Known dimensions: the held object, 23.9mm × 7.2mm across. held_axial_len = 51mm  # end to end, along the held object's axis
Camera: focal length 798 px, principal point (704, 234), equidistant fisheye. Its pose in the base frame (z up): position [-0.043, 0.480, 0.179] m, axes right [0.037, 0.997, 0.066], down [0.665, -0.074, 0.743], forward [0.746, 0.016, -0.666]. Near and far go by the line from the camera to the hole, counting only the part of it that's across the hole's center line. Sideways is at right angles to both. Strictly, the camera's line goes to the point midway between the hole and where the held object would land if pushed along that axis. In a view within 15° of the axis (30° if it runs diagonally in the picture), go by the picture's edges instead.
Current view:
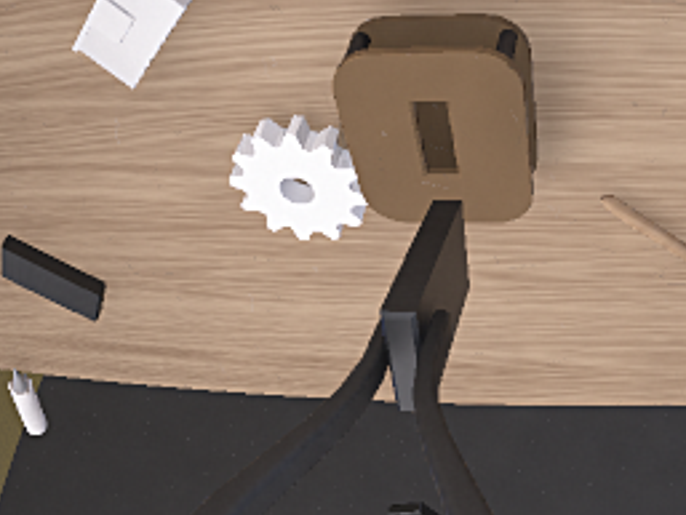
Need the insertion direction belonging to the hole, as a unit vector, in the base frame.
[0.00, 0.00, -1.00]

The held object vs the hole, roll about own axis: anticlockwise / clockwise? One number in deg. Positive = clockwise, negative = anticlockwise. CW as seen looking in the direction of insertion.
0

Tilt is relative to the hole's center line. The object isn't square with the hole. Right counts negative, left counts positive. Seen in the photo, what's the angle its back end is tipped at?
6°

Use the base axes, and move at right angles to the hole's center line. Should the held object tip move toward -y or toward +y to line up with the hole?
-y

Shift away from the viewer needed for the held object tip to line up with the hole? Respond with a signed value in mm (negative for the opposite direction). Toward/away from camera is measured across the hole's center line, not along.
-1.9

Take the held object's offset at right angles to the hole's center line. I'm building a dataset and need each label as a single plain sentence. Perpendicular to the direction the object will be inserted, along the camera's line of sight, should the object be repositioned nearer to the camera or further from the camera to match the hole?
It should be repositioned nearer to the camera.

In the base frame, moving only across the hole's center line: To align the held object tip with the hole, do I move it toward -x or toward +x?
-x

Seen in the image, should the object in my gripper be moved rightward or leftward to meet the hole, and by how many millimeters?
Leftward, 10.1 mm

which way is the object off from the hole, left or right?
right

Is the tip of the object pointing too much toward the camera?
No
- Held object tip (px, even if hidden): (452, 242)
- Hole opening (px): (435, 141)
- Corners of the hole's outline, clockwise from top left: (412, 103), (446, 103), (458, 175), (426, 175)
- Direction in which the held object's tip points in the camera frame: [-0.09, -0.46, 0.89]
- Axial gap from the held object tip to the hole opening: 32.2 mm
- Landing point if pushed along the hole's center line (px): (470, 154)
